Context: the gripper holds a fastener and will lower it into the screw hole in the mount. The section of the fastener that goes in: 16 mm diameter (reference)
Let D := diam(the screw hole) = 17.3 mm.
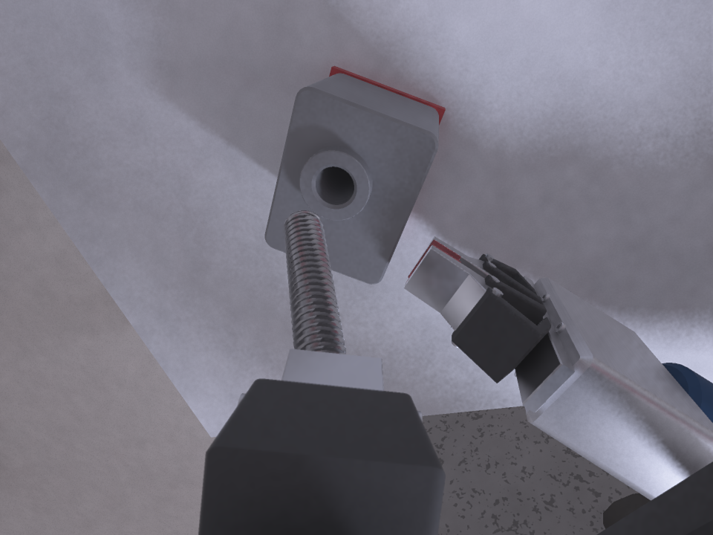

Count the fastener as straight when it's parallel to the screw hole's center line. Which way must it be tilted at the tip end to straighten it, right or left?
right

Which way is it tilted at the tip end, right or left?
left

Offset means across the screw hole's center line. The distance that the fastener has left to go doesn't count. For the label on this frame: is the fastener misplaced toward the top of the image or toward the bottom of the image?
Bottom

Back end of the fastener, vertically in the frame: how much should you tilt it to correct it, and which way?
14°, up

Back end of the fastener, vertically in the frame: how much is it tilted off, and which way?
14°, down

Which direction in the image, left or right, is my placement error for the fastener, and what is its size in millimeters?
Left, 9 mm

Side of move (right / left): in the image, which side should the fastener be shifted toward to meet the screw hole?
Right
